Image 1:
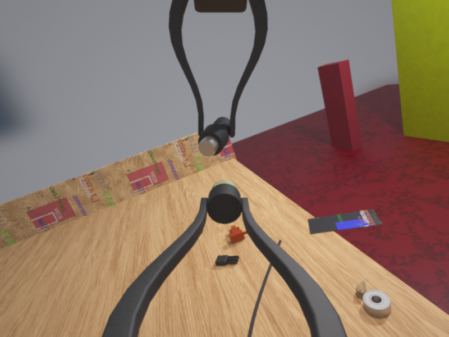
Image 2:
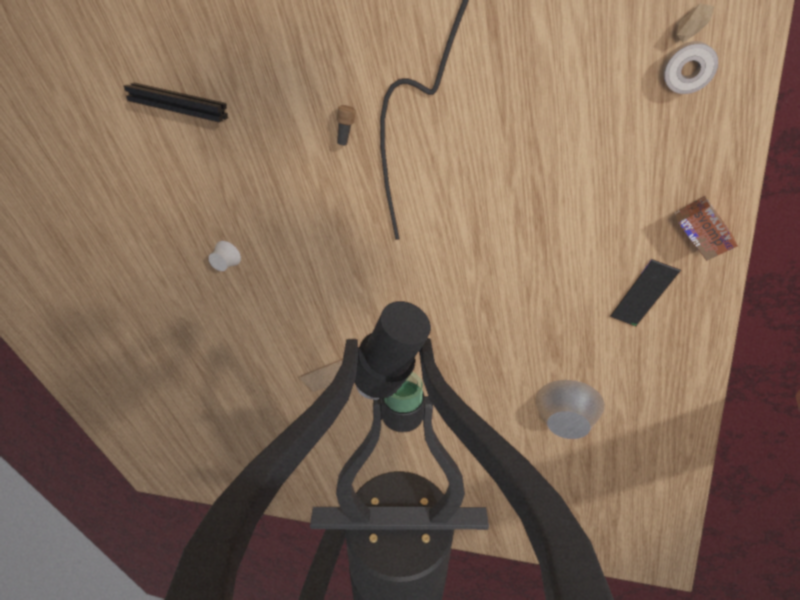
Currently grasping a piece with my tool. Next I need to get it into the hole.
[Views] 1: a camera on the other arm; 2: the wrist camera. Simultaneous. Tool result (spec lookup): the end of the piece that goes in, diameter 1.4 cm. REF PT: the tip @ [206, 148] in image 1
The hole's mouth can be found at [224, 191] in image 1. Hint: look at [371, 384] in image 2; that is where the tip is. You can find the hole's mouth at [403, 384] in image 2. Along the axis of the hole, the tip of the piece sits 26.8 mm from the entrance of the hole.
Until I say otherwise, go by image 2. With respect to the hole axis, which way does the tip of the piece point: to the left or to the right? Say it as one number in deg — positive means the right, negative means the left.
-17
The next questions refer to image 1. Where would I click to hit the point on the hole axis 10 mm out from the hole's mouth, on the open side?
[224, 185]
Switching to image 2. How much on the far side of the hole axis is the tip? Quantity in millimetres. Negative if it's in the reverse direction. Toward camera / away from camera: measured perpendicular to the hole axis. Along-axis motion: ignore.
-22
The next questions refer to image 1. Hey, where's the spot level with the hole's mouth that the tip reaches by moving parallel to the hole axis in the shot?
[203, 161]
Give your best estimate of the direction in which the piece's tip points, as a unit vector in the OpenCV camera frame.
[-0.29, 0.51, -0.81]
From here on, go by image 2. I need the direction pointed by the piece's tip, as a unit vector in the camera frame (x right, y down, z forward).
[-0.31, 0.60, 0.74]
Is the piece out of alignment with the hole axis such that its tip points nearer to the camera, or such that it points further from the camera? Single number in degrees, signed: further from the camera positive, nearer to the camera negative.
11
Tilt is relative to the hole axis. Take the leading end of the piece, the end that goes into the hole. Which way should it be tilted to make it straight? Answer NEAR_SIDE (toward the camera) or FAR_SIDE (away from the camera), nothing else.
NEAR_SIDE
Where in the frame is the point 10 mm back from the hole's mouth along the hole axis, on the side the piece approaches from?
[403, 370]
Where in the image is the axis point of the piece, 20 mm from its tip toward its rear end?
[385, 359]
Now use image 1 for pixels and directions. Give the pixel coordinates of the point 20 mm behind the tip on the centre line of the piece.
[215, 137]
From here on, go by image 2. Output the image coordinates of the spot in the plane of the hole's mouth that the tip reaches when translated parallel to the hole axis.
[373, 424]
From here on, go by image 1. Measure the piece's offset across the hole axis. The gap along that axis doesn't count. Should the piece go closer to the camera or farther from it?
Farther
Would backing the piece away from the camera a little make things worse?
No
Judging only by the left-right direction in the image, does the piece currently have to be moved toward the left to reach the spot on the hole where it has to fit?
No
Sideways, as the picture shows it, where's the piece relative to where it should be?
Too far left
